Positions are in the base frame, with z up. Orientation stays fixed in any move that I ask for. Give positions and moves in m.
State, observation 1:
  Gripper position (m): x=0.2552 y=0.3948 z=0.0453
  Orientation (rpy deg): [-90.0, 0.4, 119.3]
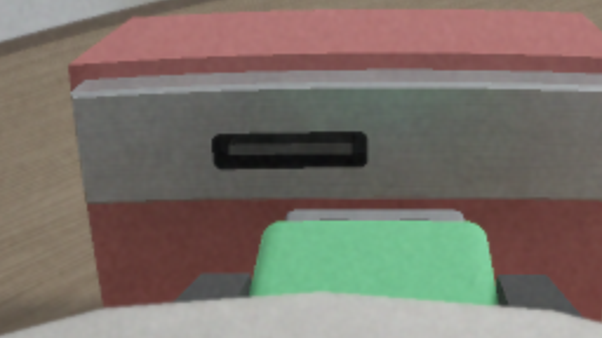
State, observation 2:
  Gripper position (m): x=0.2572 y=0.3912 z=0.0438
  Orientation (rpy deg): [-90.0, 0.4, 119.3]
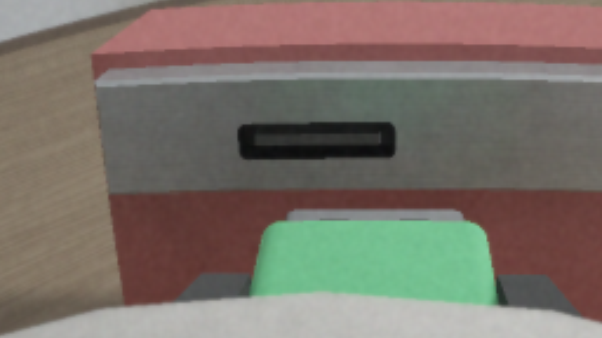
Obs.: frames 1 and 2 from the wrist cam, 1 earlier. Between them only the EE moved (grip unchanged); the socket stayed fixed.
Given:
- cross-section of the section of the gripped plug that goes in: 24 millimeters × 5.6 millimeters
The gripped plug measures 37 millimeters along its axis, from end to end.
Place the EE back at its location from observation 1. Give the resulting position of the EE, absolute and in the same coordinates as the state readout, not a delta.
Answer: x=0.2552 y=0.3948 z=0.0453
